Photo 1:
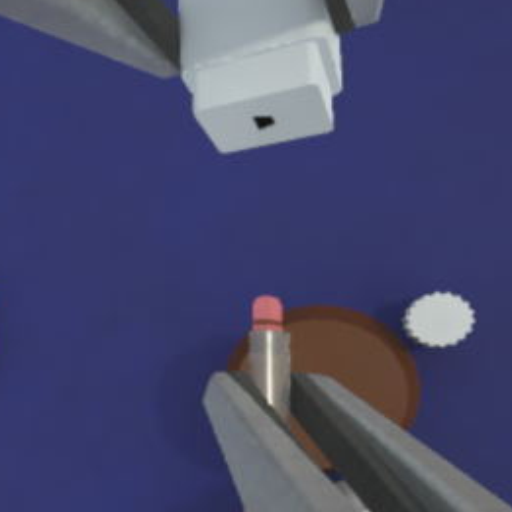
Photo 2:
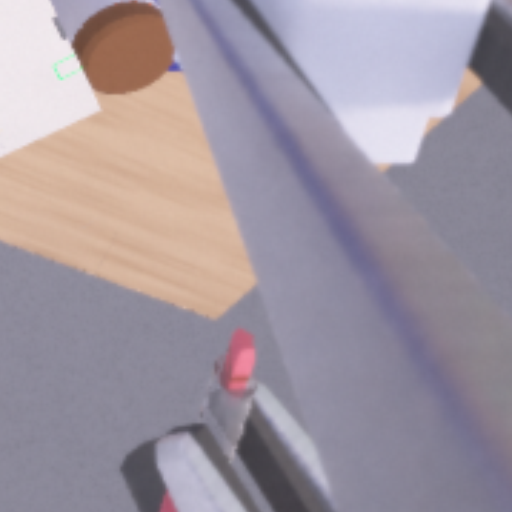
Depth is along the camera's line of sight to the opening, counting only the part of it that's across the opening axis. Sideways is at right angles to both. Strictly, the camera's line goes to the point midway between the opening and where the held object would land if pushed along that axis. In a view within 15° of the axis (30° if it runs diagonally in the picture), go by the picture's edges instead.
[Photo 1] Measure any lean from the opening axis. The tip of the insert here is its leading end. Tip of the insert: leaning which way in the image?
Right
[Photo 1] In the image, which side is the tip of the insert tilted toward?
Right
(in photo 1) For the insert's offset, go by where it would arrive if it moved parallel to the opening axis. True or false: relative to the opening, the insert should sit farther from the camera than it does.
True
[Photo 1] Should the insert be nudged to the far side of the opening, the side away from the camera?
Yes
